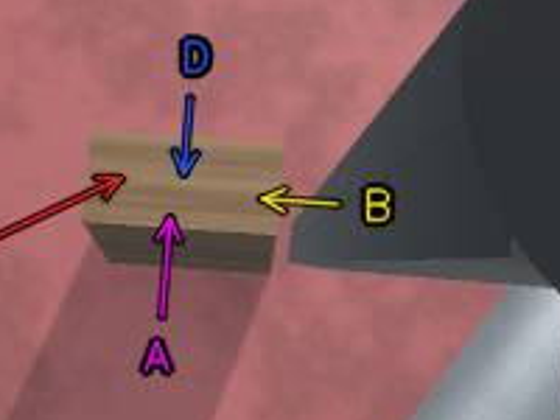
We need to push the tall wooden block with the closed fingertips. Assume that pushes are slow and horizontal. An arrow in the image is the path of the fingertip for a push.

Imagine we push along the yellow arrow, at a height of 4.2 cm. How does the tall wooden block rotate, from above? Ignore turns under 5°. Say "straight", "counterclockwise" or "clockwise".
straight
